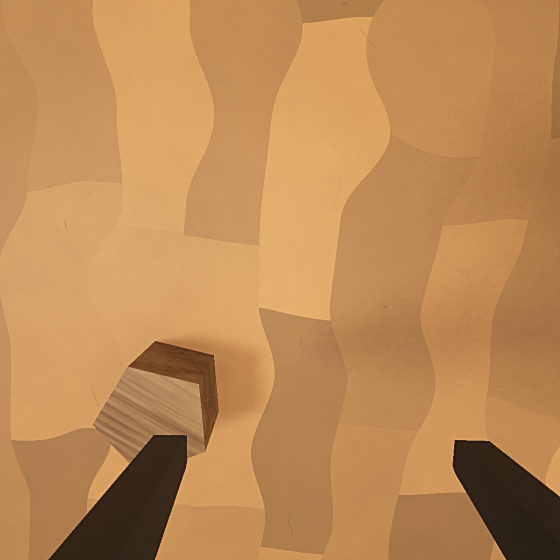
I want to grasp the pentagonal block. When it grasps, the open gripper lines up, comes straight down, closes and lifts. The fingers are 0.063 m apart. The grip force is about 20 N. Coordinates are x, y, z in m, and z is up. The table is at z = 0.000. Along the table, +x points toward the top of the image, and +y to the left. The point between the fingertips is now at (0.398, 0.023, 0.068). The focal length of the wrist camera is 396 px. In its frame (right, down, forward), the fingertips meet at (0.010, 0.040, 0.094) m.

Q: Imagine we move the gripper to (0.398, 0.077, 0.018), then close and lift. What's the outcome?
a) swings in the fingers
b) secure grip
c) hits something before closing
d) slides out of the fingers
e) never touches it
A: b
